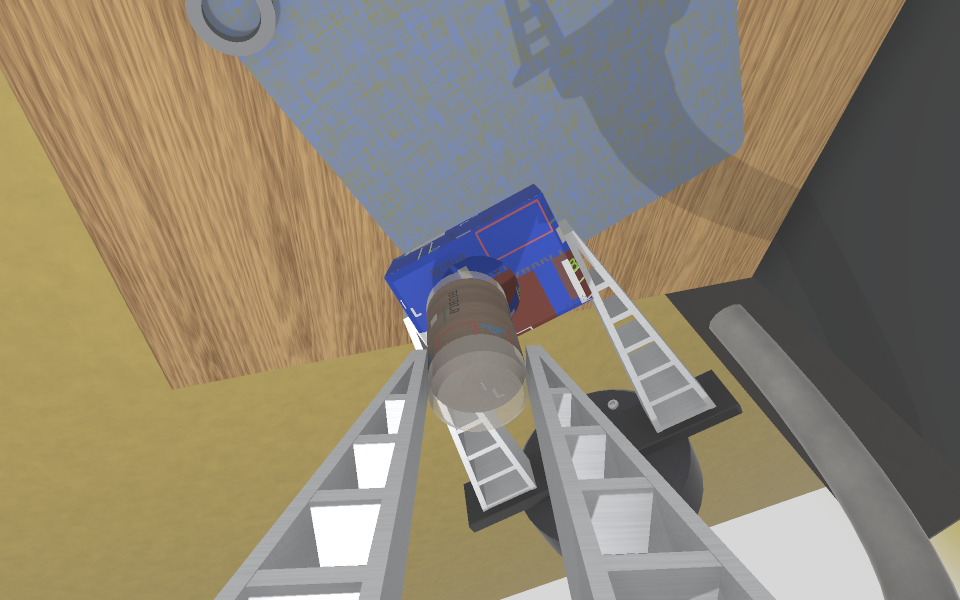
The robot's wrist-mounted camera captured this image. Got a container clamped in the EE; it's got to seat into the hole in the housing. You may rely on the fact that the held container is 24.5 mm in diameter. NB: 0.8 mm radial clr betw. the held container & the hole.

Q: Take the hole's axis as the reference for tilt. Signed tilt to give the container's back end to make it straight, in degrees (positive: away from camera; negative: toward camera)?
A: -10°
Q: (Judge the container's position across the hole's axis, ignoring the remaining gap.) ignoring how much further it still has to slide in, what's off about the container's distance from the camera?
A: it's too far
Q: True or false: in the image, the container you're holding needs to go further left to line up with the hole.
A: False
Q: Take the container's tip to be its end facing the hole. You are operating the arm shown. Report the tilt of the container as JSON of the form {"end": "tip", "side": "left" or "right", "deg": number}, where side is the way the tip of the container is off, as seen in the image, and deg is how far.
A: {"end": "tip", "side": "left", "deg": 4}
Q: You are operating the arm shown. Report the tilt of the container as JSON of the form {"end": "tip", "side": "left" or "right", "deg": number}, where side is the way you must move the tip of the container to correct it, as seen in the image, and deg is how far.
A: {"end": "tip", "side": "right", "deg": 4}
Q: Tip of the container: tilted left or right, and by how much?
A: Left by 4°
